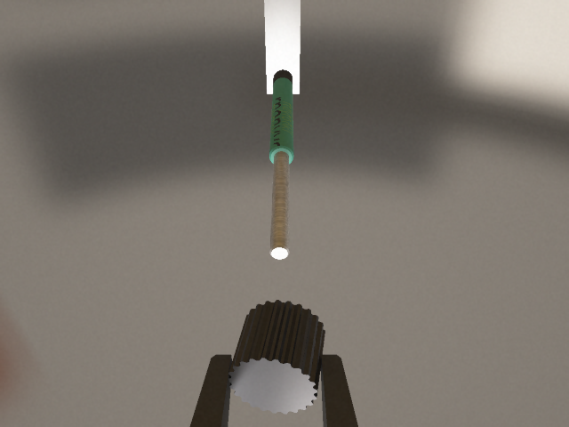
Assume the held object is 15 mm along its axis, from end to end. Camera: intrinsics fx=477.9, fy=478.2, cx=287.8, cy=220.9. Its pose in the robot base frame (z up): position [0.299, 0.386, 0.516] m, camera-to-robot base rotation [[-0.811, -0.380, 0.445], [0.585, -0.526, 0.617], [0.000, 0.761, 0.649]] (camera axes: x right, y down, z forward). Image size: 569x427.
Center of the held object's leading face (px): (284, 328)
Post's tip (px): (279, 253)
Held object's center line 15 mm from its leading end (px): (272, 386)
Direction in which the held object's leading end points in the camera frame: [0.16, -0.59, 0.79]
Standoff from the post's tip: 0.0237 m
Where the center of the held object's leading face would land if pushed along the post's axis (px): (285, 255)
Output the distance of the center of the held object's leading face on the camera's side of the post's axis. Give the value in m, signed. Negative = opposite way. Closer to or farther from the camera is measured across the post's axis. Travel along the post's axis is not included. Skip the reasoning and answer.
-0.0006
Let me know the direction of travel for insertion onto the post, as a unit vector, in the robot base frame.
[0.59, 0.81, 0.00]
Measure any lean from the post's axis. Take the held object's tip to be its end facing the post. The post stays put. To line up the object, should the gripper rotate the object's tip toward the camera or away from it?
Rotate the tip 3° toward the camera.
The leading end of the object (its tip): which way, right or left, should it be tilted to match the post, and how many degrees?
Left, 9°
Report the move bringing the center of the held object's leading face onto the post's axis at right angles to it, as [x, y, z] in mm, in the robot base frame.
[1.2, -0.9, -0.6]
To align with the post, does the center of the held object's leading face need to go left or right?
Left
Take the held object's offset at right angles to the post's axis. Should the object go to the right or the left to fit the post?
It should go to the left.
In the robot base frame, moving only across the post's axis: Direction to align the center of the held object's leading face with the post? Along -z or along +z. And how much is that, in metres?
-z, 0.0006 m
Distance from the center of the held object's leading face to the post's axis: 0.0016 m
